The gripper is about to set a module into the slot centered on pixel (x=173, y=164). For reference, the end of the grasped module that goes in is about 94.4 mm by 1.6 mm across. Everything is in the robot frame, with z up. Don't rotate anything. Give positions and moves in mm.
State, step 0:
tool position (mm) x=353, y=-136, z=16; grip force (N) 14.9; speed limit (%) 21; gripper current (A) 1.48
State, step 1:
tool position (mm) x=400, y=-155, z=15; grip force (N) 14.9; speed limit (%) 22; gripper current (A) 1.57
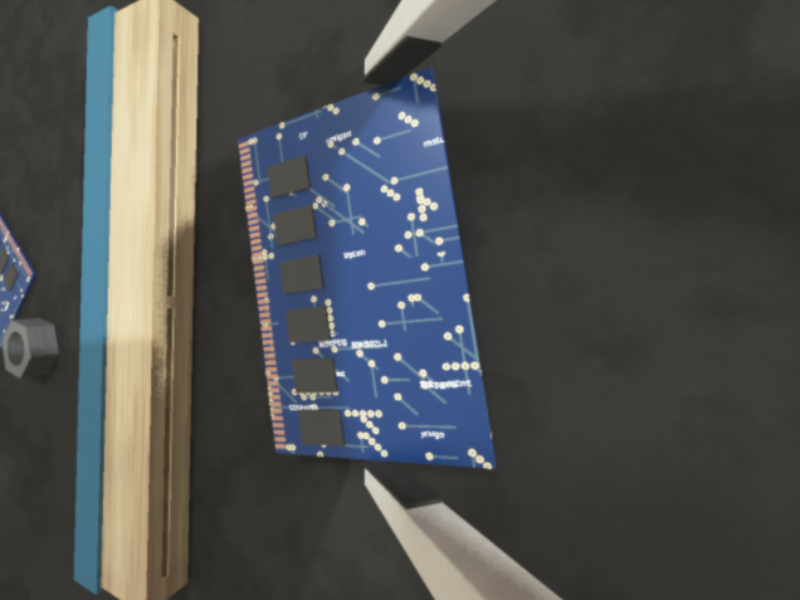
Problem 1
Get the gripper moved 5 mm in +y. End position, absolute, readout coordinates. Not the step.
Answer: x=400, y=-150, z=15
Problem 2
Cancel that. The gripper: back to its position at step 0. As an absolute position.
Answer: x=353, y=-136, z=16
